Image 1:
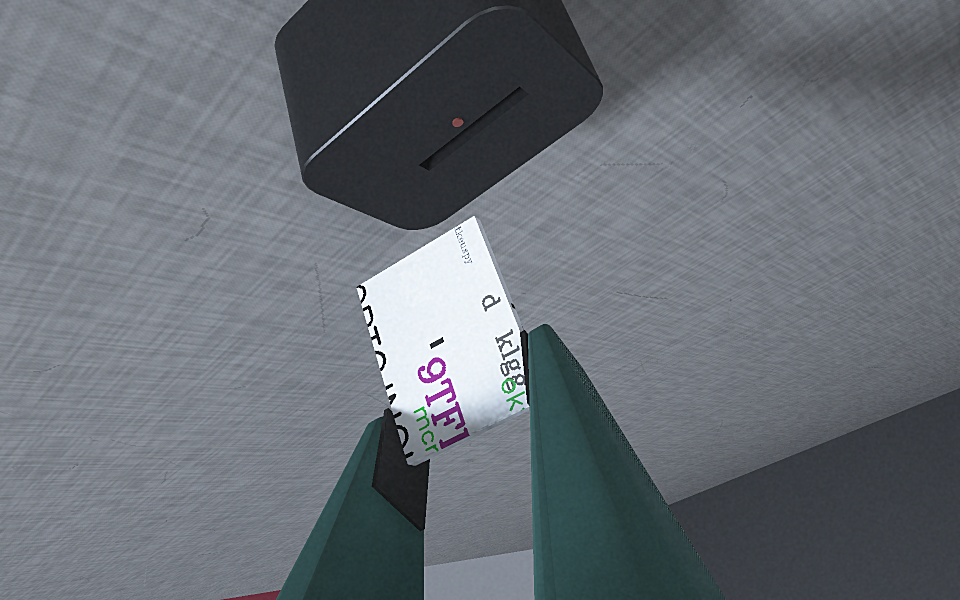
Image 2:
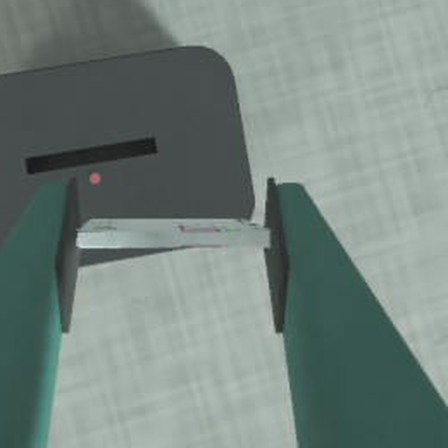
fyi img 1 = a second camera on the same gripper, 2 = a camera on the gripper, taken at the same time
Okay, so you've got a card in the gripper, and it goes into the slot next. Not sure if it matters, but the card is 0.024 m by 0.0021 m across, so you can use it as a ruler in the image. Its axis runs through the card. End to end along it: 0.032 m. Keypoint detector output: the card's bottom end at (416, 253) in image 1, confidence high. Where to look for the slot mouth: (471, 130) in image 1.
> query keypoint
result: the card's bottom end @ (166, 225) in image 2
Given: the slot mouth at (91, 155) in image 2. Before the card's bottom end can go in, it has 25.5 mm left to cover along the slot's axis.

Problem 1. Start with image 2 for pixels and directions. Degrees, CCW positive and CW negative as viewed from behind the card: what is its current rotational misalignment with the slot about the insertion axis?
-9°
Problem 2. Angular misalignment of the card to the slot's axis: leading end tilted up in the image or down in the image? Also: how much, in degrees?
Down, 1 degree
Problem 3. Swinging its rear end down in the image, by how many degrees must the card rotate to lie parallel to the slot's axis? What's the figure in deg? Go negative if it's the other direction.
+1
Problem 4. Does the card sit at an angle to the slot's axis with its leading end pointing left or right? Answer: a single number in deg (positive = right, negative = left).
+2
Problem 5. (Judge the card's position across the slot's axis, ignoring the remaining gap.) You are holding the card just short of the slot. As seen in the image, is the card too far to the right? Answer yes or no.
Yes
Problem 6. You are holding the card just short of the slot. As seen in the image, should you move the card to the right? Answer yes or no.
No
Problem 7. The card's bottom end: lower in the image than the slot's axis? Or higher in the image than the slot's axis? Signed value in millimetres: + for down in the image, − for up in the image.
+11.3
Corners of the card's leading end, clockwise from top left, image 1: (356, 286), (473, 214), (479, 219), (363, 289)
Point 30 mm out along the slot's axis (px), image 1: (519, 264)
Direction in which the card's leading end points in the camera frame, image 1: [-0.31, -0.85, 0.43]
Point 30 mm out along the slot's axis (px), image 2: (86, 154)
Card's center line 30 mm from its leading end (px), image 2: (173, 237)
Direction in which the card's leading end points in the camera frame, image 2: [-0.03, 0.09, 0.99]
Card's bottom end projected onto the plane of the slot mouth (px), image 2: (157, 214)
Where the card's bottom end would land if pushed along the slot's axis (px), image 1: (383, 136)
